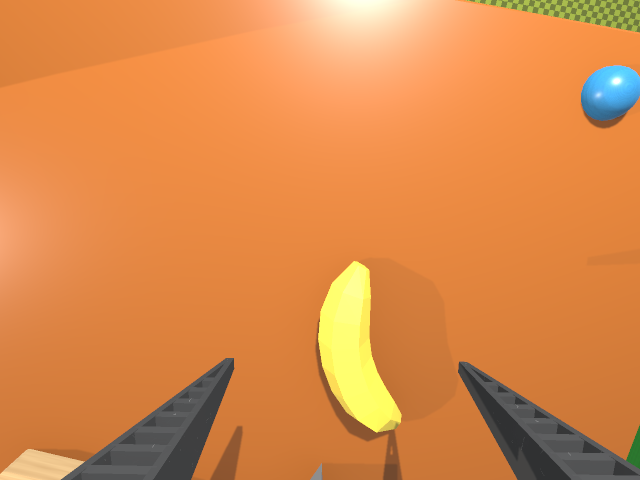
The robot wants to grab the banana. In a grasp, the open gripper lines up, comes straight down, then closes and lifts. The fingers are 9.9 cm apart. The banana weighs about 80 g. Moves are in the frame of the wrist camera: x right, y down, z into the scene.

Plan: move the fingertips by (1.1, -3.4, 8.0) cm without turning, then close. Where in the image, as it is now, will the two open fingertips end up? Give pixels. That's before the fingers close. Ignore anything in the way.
(280, 271) and (426, 272)

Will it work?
No.

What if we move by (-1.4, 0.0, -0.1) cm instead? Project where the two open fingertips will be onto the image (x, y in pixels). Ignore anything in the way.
(203, 364) and (428, 367)

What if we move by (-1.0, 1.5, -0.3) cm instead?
(210, 401) and (438, 405)

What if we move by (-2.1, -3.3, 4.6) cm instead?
(217, 277) and (389, 279)

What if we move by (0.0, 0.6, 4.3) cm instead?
(252, 347) and (427, 350)
